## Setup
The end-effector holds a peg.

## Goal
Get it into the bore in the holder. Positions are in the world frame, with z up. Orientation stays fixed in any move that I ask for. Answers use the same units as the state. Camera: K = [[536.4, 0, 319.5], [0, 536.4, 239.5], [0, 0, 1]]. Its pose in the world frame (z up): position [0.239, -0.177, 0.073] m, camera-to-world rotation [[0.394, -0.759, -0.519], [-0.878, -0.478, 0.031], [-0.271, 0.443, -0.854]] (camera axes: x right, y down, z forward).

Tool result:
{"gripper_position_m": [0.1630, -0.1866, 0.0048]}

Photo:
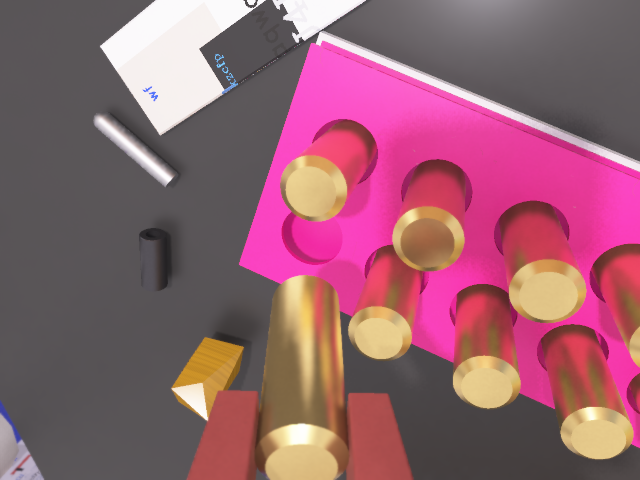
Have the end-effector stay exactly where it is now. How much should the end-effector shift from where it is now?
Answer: [0.0000, 0.0000, 0.0000]

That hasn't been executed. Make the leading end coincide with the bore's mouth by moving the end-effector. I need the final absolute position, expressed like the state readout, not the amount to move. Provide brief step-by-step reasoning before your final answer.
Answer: Now at [0.1630, -0.1866, 0.0048]
Move by [-0.0069, 0.0076, -0.0377]
x: 0.1630 - 0.0069 = 0.1561
y: -0.1866 + 0.0076 = -0.1790
z: 0.0048 - 0.0377 = -0.0329
So: [0.1561, -0.1790, -0.0329]
